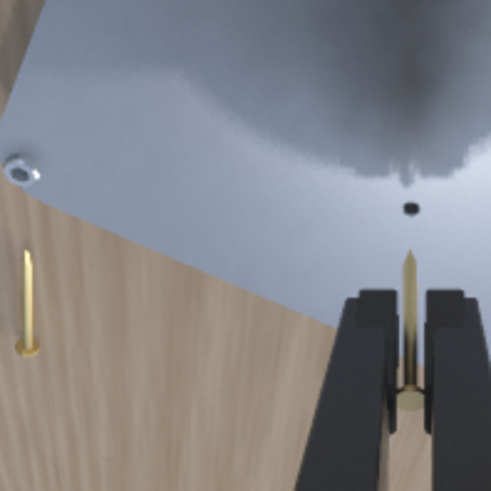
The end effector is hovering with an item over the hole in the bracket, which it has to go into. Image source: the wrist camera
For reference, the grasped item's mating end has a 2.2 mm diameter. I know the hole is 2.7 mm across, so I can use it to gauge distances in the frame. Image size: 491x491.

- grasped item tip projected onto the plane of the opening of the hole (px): (410, 208)
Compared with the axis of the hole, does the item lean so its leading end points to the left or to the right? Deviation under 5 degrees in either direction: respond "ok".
ok
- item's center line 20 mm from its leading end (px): (410, 344)
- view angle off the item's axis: 45 degrees
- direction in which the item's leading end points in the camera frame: [-0.02, -0.76, 0.65]
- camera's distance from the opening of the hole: 15.7 cm
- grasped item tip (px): (410, 250)
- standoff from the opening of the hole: 0.0107 m
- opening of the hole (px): (411, 209)
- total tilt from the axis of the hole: 3 degrees
